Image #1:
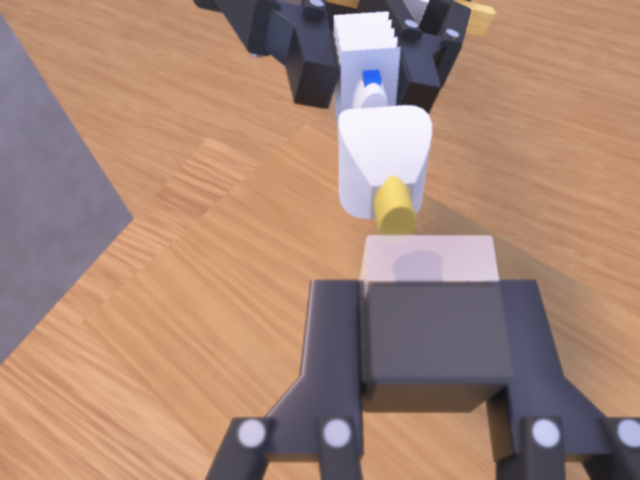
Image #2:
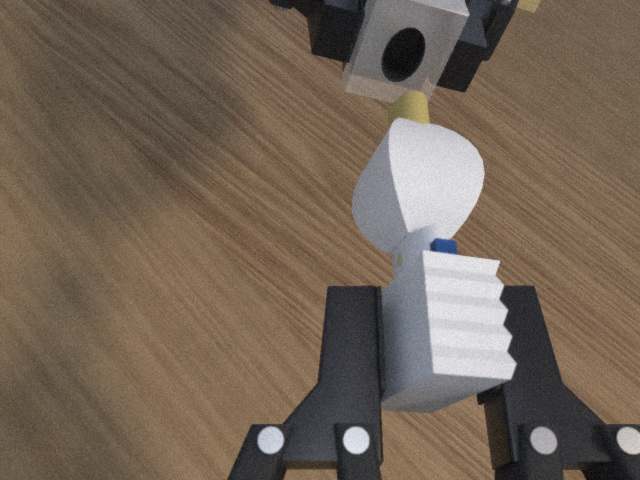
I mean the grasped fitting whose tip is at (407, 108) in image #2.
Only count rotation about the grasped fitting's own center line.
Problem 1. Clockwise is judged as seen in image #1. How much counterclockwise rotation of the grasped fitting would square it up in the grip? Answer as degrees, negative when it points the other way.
-17

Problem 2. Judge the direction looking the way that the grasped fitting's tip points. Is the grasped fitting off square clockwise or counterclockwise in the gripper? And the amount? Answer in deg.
17° clockwise

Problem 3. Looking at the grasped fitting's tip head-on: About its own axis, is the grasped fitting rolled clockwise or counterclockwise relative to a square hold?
counterclockwise
